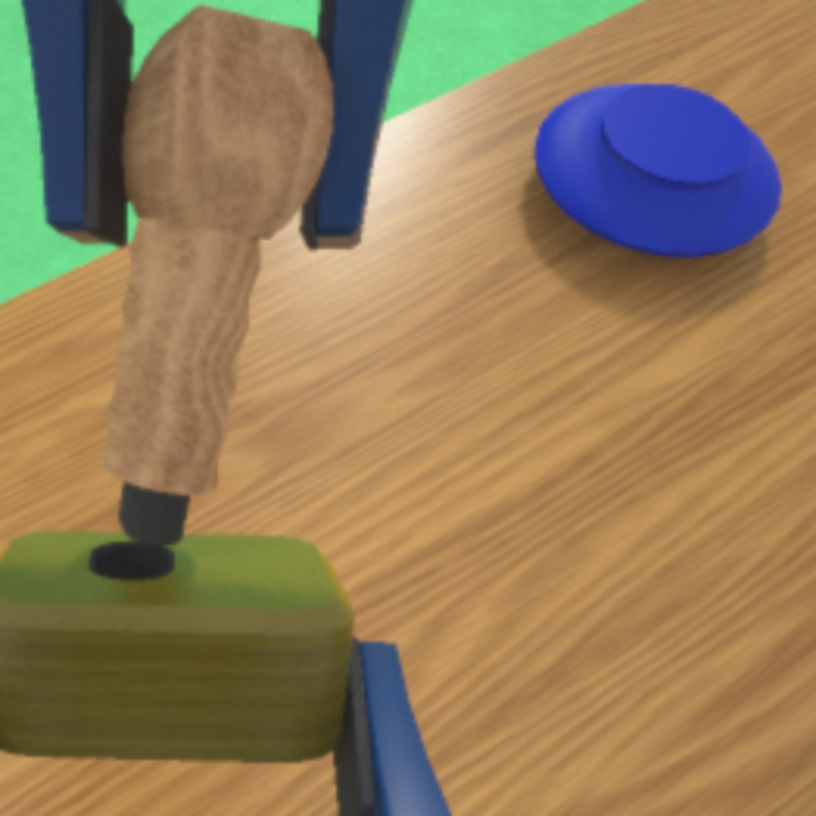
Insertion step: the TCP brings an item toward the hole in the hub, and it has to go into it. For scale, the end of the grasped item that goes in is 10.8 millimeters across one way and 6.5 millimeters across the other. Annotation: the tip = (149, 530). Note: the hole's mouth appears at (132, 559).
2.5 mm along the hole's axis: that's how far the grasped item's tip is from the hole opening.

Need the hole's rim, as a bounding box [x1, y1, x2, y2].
[93, 542, 168, 578]
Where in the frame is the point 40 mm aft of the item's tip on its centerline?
(219, 106)
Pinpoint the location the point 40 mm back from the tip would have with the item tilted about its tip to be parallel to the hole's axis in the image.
(156, 100)
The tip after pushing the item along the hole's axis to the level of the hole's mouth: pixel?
(148, 552)
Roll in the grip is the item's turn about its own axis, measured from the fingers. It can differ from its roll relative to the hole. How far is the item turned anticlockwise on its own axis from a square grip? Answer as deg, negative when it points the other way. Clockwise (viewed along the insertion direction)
+23.0
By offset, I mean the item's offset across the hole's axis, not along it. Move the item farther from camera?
No
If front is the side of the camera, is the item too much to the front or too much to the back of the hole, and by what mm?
Too much to the back, 2.7 mm.
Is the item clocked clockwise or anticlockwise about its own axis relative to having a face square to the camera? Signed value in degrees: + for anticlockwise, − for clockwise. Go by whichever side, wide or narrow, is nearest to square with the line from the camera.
+12.9
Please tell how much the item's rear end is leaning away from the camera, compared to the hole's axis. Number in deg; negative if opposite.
+0.1
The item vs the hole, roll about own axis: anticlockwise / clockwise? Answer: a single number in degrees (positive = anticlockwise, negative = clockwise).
+11.5
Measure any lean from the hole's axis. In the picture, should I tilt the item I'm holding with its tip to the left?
No
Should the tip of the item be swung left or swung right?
It should be swung right.
